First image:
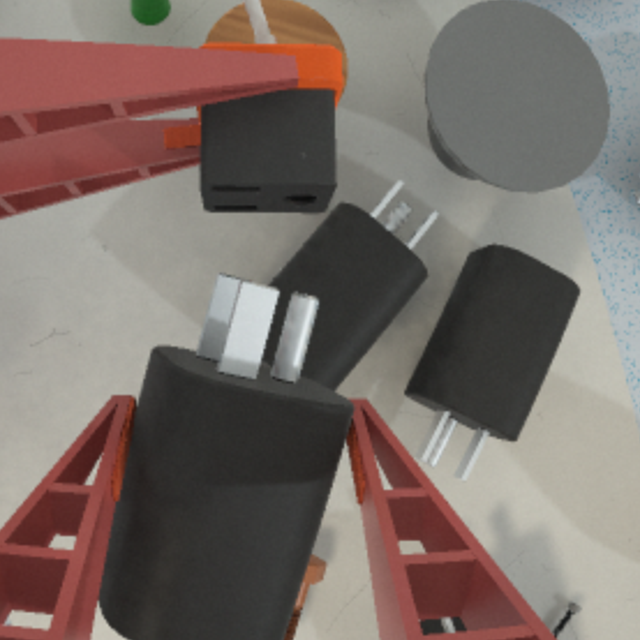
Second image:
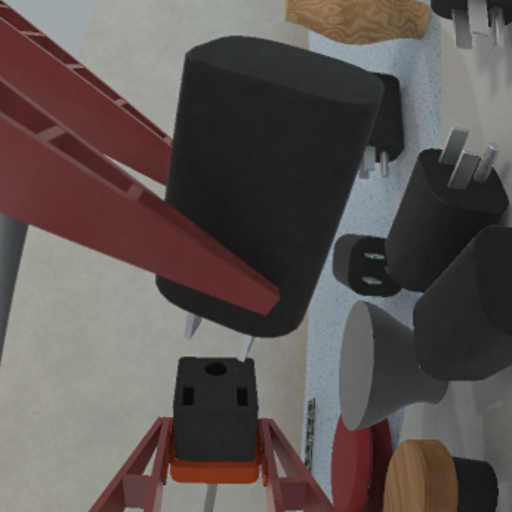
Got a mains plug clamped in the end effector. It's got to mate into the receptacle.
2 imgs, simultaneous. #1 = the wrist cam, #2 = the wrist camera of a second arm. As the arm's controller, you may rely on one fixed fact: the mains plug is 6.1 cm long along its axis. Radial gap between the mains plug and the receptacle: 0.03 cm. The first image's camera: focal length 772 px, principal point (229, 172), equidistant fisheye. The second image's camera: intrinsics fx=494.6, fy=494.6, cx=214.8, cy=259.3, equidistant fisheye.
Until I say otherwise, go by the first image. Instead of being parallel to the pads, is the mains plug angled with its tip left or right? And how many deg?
Right, 14°
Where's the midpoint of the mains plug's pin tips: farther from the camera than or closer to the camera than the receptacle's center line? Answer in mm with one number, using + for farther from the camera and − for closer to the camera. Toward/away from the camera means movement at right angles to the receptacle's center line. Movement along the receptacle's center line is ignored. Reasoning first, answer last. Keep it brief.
The first image: tip at (275, 287), receptacle at (266, 199)
The second image: tip at (226, 327), receptacle at (216, 382)
Let g be the gap along the axis, d the offset away from the first image's camera, and s the offset to the right in the first image
s ≈ 1.5 mm
In the first image it looks 14.7 mm out along the axis: 0.97 g + 0.25 d = 14.7
In the second image it looks 2.2 mm across the axis (right is positive): 1.0 d - 0.04 s = 2.2
Solving: g = 14.6 mm, d = 2.3 mm
=> 2.3
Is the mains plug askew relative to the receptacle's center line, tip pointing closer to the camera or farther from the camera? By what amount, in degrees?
Closer, 9°
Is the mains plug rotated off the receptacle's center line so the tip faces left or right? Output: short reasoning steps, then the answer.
Tip at (275, 287)
50 mm back along its center line: (199, 560)
If it were straight, that would be at (271, 584)
The difference has a component of 74.0 px left
At about 5.95 px/mm, that's 74.0 / 5.95 = 12.4 mm
Its tail end leans asin(12.4 / 50) = 14° that way, so its tip points right
=> Right
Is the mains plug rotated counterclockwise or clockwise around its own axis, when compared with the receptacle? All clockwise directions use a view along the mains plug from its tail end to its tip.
Clockwise
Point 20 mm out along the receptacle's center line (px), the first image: (265, 317)
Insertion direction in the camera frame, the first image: [0.02, -0.96, 0.28]
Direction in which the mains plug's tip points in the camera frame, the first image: [0.26, -0.96, 0.11]
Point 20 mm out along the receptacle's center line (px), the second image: (217, 310)
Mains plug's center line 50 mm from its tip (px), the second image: (278, 122)
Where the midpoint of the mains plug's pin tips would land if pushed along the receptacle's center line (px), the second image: (225, 378)
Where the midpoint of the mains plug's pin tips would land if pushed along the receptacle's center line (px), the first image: (275, 202)
